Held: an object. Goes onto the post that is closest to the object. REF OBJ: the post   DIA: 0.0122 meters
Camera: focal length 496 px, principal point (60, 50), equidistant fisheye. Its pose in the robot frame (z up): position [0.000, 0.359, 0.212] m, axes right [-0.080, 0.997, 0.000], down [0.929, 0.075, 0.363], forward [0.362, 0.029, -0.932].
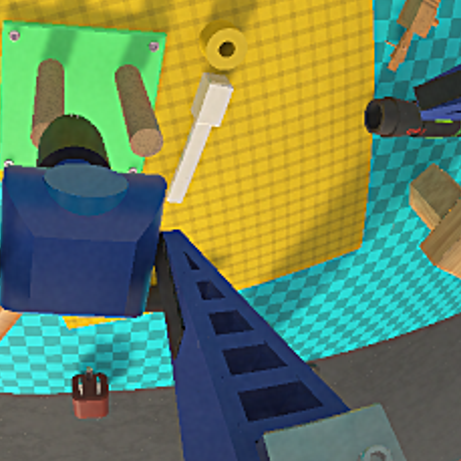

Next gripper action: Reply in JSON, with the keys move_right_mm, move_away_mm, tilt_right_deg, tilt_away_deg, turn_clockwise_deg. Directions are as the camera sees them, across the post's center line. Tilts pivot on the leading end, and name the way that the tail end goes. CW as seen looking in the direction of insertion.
{"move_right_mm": -8.0, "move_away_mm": 0.1, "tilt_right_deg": 0, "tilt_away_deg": 13, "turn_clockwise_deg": 0}
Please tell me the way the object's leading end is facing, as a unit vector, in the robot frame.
[0.23, 0.02, -0.97]
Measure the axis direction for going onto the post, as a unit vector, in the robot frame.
[0.00, 0.00, -1.00]
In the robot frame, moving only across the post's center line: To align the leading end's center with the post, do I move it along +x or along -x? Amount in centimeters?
+x, 0.07 cm
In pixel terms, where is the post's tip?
(47, 137)
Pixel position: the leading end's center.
(70, 140)
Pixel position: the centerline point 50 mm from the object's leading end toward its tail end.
(75, 202)
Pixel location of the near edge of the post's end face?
(47, 122)
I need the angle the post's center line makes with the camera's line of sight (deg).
31.4°
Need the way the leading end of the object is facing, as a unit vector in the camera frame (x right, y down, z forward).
[0.00, -0.14, 0.99]
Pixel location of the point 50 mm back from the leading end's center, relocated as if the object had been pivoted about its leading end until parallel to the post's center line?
(74, 239)
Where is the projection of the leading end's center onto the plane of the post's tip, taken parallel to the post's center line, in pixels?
(70, 136)
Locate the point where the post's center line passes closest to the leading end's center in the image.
(47, 140)
